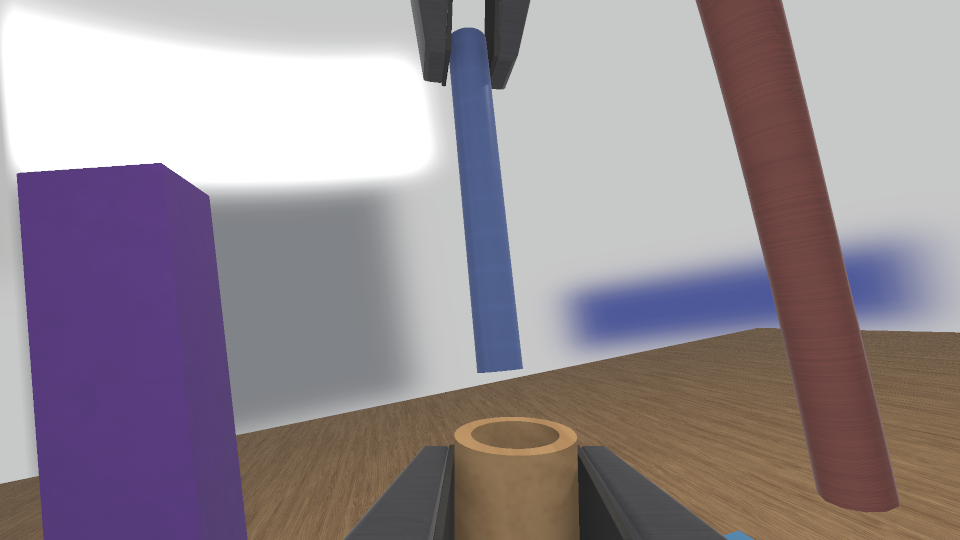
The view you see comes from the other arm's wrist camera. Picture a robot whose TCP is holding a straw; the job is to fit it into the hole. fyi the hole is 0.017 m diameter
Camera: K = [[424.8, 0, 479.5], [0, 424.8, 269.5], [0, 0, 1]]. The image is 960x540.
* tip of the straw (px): (500, 370)
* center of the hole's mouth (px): (514, 433)
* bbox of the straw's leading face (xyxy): [477, 368, 522, 373]
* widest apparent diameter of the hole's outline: 88 px
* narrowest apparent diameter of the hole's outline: 28 px
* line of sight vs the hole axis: 73°
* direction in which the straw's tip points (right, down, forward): [0.09, 0.97, -0.21]
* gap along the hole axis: 0.92 cm
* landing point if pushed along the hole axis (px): (500, 411)
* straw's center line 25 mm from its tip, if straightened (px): (498, 263)
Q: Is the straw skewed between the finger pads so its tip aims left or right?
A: right
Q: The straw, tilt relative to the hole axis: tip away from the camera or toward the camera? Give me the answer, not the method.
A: toward
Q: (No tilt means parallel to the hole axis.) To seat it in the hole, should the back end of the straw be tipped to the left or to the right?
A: right
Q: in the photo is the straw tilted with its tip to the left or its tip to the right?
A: right
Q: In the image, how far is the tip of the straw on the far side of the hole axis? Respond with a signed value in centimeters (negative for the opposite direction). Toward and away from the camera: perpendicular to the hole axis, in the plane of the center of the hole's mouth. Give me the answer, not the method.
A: 1.63
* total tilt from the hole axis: 9°
